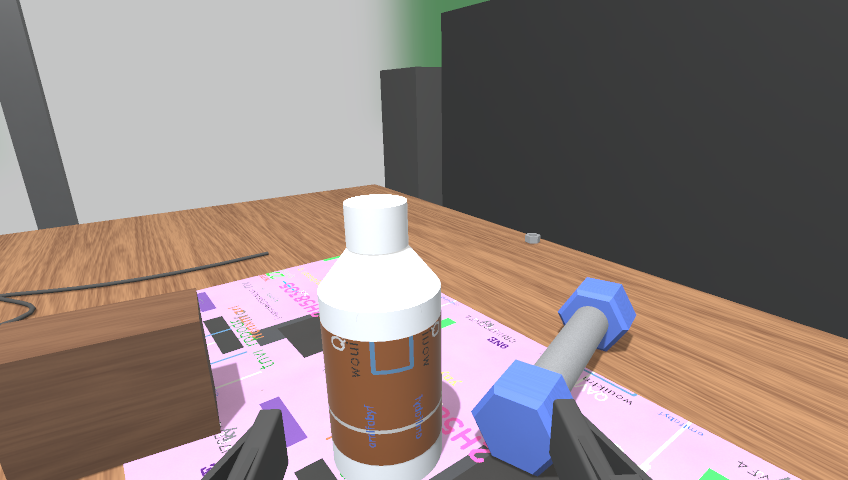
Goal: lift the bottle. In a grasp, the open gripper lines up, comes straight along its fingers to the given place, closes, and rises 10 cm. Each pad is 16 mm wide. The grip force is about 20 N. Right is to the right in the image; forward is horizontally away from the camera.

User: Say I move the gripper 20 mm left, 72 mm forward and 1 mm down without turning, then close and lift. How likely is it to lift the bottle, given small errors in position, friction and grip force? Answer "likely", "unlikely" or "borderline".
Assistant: borderline
